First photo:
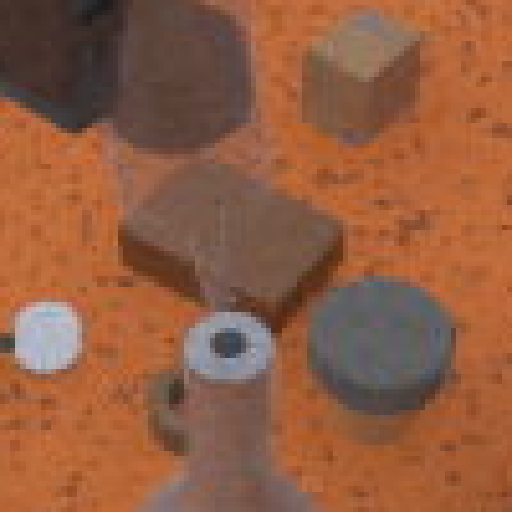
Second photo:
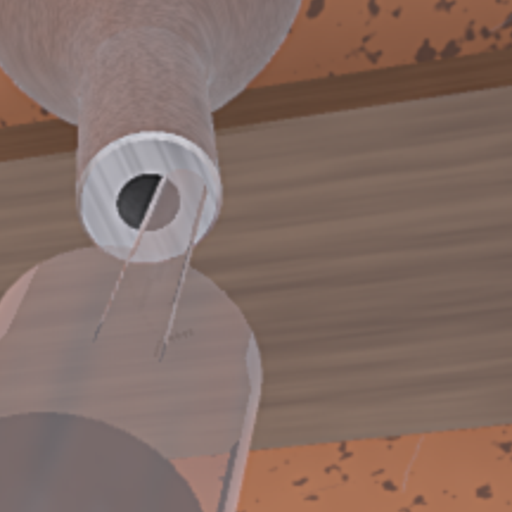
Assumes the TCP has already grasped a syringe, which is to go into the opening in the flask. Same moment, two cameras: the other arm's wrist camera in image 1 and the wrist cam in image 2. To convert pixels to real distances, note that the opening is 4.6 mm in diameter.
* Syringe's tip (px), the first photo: (220, 300)
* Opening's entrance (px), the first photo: (229, 343)
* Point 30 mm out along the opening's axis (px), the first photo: (229, 158)
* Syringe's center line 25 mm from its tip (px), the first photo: (194, 174)
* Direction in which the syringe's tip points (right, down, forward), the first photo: [0.09, 0.35, 0.93]
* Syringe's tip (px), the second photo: (182, 191)
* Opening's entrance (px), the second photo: (148, 202)
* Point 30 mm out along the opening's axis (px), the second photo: (160, 443)
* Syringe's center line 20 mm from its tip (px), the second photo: (129, 343)
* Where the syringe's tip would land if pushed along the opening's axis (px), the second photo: (180, 167)
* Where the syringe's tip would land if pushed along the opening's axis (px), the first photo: (220, 322)

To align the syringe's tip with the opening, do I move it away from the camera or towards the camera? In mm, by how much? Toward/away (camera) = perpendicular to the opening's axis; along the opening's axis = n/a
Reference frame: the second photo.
3 mm away

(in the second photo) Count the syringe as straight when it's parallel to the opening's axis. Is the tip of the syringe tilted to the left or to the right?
The tip is tilted to the right.

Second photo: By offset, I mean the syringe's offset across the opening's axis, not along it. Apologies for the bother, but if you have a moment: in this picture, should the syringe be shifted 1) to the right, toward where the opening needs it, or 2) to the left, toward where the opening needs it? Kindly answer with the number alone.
2

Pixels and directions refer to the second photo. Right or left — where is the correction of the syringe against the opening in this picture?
Left
